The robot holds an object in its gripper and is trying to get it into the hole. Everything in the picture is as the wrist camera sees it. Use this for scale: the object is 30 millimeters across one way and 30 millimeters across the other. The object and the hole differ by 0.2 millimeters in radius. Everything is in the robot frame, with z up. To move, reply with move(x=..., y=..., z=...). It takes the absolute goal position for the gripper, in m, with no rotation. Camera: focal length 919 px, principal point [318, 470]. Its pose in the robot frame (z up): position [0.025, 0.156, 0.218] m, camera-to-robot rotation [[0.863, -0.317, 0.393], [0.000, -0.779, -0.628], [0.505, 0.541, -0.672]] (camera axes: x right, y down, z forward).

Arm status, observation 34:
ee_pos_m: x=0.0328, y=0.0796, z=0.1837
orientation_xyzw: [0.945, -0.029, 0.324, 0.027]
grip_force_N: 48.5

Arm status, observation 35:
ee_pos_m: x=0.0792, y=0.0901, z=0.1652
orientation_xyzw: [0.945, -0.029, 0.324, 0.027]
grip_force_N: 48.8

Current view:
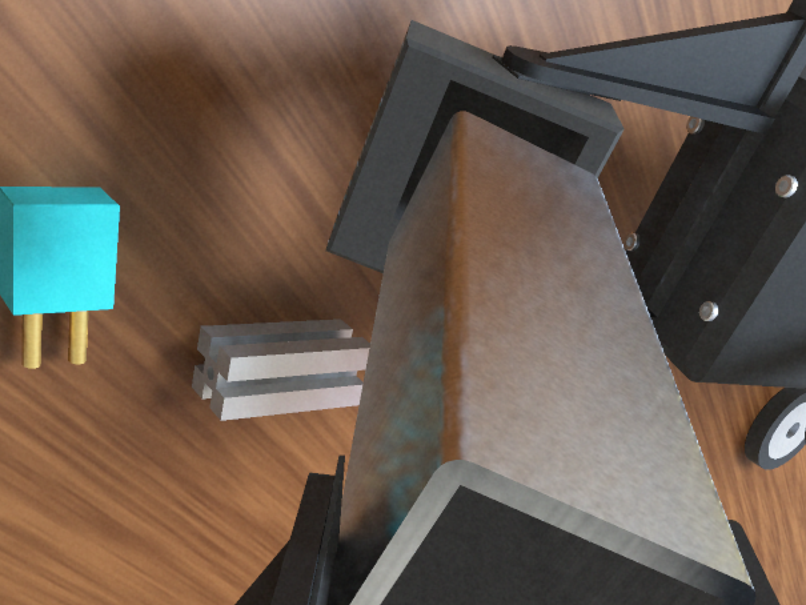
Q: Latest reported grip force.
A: 48.8 N
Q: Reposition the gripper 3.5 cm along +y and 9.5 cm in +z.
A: move(x=0.0792, y=0.1251, z=0.2602)
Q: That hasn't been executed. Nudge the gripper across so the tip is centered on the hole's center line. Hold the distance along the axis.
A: move(x=0.0792, y=0.0901, z=0.1652)
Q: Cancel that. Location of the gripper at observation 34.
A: x=0.0328, y=0.0796, z=0.1837
